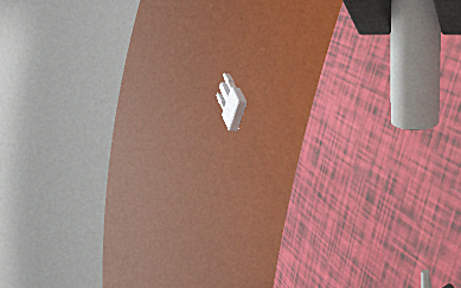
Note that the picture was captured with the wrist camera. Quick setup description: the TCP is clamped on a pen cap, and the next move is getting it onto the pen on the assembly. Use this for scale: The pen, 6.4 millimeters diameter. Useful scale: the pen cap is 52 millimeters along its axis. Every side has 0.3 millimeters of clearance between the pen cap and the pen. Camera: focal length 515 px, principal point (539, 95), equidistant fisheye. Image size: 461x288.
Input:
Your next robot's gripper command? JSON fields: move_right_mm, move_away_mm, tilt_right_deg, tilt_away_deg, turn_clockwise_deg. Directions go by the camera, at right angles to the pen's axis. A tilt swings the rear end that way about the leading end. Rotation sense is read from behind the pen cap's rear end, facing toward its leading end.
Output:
{"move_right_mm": 0.4, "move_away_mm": -3.7, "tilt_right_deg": -2, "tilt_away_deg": 5, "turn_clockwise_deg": 0}
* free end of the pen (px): (425, 271)
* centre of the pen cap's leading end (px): (415, 122)
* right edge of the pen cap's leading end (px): (439, 122)
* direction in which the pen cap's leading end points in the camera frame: [-0.07, 0.96, 0.27]
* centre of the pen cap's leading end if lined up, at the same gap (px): (416, 126)
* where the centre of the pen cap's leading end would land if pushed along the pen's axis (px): (423, 264)
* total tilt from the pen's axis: 5°
